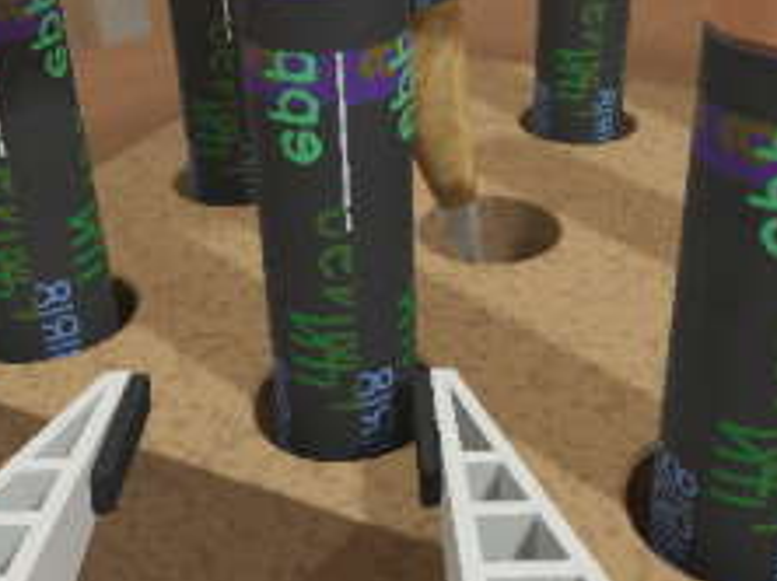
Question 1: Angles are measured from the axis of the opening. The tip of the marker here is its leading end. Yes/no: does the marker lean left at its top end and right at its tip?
yes

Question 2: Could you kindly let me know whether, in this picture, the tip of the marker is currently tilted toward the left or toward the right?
The tip is tilted toward the right.

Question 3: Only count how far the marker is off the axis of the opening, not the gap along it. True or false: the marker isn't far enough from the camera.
True

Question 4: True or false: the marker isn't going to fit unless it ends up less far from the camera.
False

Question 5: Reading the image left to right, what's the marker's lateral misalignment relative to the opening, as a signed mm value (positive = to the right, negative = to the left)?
-2.2 mm

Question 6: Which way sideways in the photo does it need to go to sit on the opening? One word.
right

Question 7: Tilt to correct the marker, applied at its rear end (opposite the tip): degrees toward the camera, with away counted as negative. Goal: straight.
13°

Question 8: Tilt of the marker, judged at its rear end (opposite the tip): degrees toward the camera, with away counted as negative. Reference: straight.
-13°

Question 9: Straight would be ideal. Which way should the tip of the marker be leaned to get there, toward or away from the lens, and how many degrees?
Away from the lens, 13°
